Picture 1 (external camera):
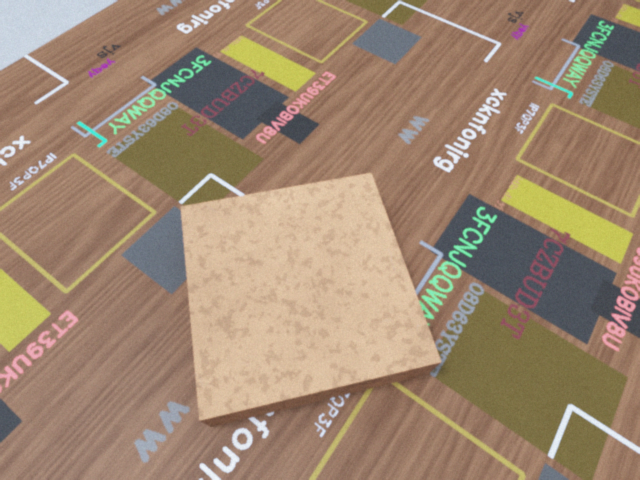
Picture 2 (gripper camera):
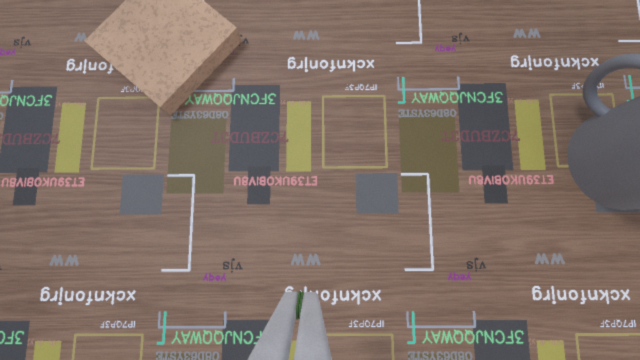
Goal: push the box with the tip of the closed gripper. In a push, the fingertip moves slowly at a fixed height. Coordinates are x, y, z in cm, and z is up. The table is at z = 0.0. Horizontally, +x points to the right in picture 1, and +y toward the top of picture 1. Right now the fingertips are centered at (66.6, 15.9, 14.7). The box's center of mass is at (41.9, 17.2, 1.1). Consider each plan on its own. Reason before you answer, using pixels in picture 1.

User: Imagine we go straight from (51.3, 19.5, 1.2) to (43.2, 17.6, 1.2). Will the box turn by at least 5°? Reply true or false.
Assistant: Center of mass: (299, 287)
Path: (492, 243) to (328, 277)
Looking along the push, its line passes 0.1 cm right of the center of mass.
That leaves almost no lever to turn it.
Answer: false

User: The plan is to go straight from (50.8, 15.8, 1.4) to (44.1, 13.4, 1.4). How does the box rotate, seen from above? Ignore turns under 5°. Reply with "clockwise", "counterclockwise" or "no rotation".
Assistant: Center of mass: (299, 287)
Path: (500, 314) to (350, 367)
Looking along the push, its line passes 4.2 cm left of the center of mass.
Pushing on the left turns it clockwise.
Answer: clockwise

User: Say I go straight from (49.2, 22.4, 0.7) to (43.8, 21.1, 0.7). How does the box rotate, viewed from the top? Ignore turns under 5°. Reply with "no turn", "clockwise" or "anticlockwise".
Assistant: Center of mass: (299, 287)
Path: (439, 201) to (337, 220)
Looking along the push, its line passes 3.4 cm right of the center of mass.
Pushing on the right turns it counterclockwise.
Answer: anticlockwise

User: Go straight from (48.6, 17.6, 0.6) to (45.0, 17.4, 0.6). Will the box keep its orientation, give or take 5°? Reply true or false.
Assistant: Center of mass: (299, 287)
Path: (439, 283) to (365, 288)
The line of the push goes through the center of mass.
That leaves almost no lever to turn it.
Answer: true

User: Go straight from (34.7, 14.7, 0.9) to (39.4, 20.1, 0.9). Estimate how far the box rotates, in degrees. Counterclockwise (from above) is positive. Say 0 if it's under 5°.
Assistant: Center of mass: (299, 287)
Path: (133, 340) to (251, 235)
Looking along the push, its line passes 3.8 cm left of the center of mass.
Pushing on the left turns it clockwise.
Answer: -32

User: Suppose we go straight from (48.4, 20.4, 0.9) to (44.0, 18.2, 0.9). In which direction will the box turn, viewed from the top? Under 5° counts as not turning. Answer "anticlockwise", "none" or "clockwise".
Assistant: Center of mass: (299, 287)
Path: (428, 231) to (345, 268)
The line of the push goes through the center of mass.
That leaves almost no lever to turn it.
Answer: none
